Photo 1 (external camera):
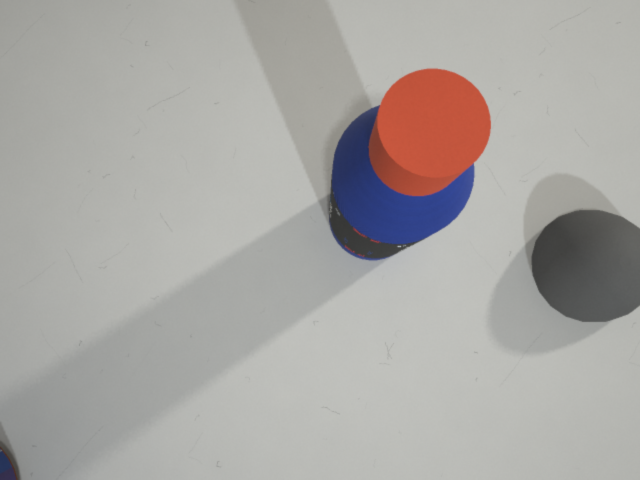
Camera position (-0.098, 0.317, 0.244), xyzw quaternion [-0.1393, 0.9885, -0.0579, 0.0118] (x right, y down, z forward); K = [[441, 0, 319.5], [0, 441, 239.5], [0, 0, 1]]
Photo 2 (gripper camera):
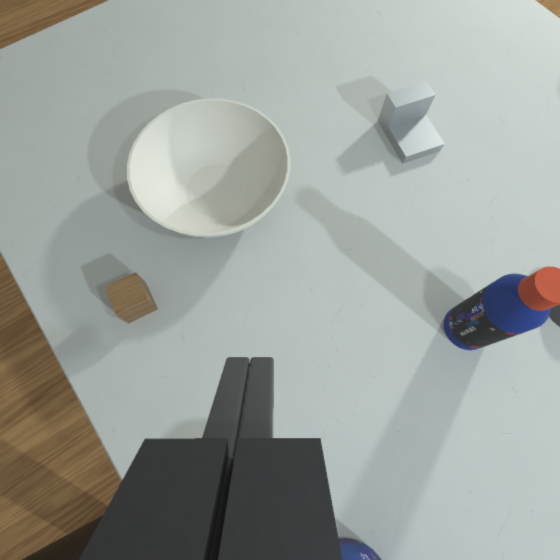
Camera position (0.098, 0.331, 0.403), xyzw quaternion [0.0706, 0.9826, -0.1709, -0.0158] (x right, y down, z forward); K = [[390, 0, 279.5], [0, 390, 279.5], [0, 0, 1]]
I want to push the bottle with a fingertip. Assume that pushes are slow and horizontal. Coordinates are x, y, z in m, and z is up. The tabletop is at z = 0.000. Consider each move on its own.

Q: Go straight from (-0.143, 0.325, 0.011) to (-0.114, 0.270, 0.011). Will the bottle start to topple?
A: No

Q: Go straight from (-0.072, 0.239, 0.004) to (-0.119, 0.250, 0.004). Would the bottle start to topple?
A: No.

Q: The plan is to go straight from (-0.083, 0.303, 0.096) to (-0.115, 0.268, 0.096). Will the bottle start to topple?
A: Yes.

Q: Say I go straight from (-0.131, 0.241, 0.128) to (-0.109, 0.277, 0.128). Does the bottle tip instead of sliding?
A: Yes.
